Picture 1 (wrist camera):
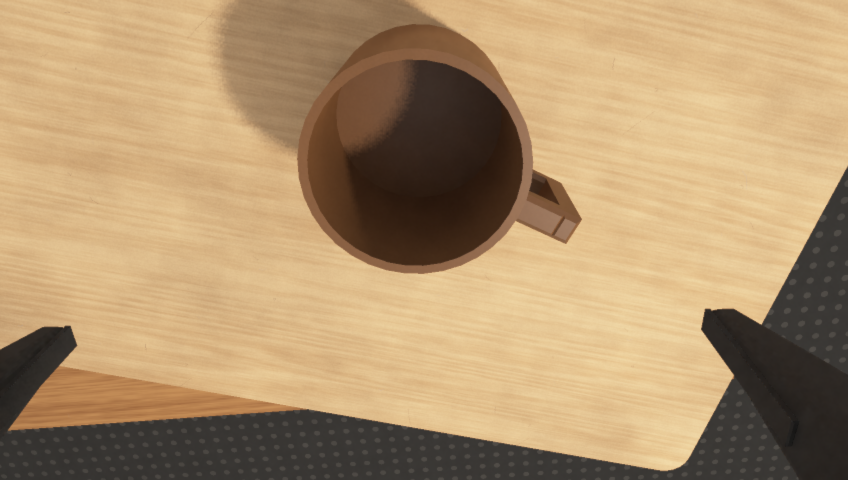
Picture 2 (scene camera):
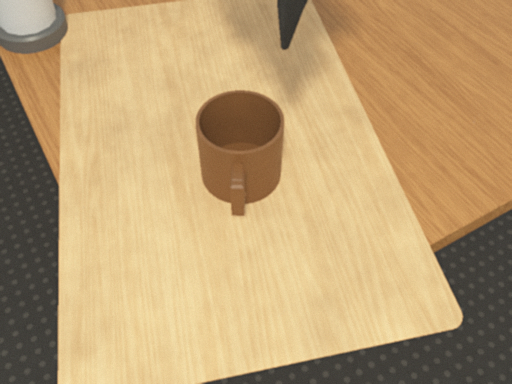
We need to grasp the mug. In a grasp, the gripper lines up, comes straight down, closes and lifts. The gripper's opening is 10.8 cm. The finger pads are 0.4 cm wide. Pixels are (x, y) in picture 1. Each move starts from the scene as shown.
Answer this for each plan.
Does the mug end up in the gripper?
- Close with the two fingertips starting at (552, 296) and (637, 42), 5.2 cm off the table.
No
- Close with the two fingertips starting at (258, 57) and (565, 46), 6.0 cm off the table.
No
